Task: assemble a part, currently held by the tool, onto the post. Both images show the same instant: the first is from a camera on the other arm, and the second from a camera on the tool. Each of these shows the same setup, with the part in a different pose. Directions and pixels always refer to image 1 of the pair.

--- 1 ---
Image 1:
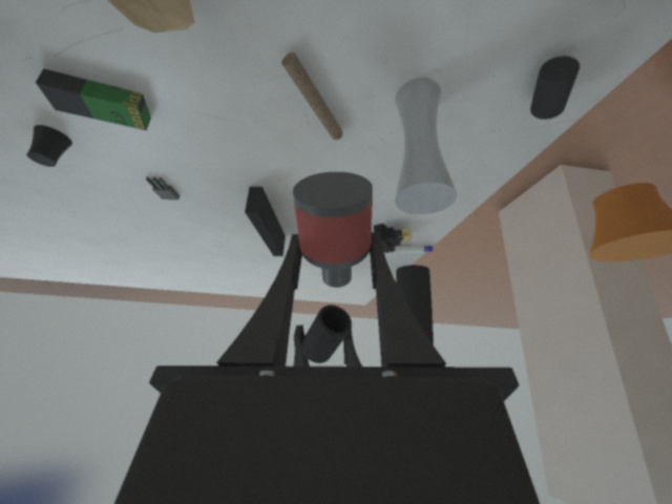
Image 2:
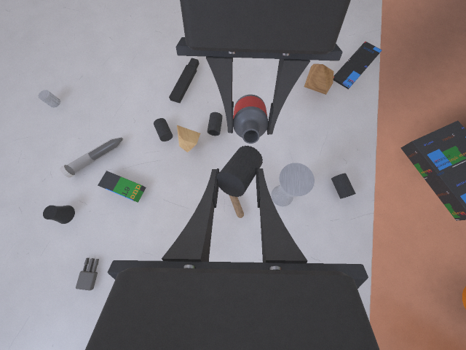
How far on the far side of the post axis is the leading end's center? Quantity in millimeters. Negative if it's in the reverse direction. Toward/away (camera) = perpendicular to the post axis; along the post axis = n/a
-1
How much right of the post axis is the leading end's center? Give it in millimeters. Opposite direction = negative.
-2
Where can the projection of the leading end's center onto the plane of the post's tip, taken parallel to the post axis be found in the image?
(333, 279)
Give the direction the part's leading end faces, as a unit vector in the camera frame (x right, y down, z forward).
[0.38, -0.71, -0.60]

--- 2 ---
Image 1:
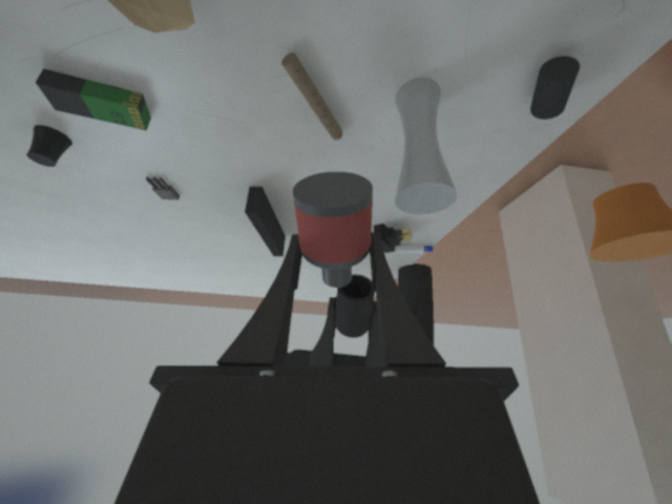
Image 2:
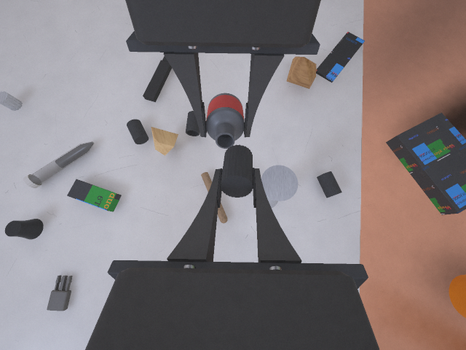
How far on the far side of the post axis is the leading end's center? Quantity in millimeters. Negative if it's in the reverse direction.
5
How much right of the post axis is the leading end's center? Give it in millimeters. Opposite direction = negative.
10
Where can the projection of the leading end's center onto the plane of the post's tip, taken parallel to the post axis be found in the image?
(356, 270)
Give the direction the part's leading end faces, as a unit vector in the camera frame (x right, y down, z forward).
[0.04, -0.79, -0.62]

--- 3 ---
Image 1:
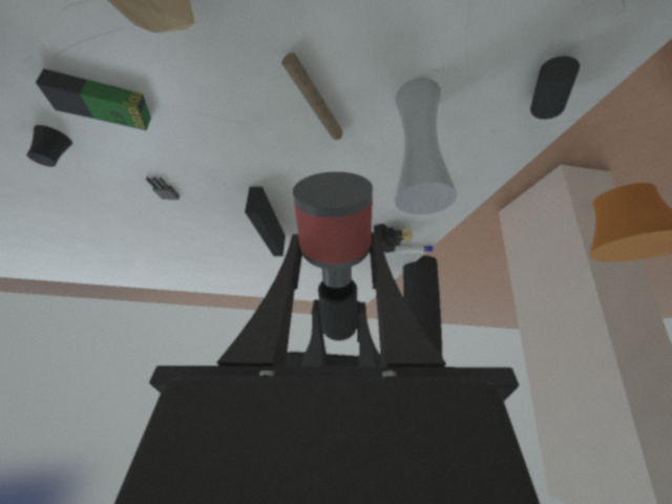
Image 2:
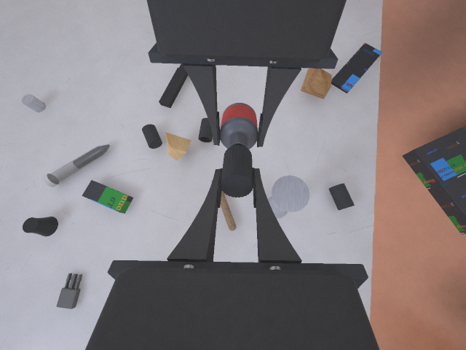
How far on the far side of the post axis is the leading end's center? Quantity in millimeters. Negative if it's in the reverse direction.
0
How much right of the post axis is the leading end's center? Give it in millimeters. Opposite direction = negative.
0
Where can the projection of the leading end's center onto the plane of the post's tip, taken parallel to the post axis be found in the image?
(337, 277)
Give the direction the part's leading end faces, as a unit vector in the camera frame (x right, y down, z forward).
[-0.04, -0.79, -0.62]
